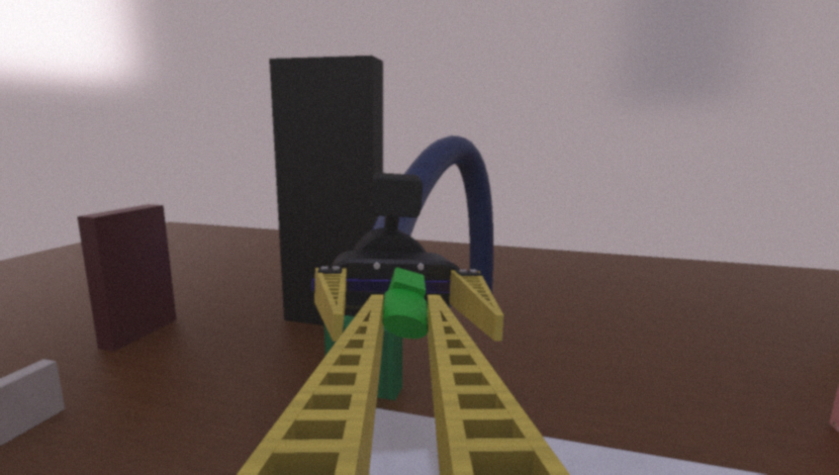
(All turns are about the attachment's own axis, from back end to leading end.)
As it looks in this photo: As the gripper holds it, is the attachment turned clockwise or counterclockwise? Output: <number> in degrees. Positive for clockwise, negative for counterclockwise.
+16

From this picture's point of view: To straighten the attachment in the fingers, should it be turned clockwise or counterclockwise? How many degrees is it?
counterclockwise, 16 degrees

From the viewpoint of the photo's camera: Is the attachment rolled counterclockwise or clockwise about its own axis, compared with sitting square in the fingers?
clockwise

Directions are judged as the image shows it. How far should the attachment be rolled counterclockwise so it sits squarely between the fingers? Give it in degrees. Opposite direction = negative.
+16
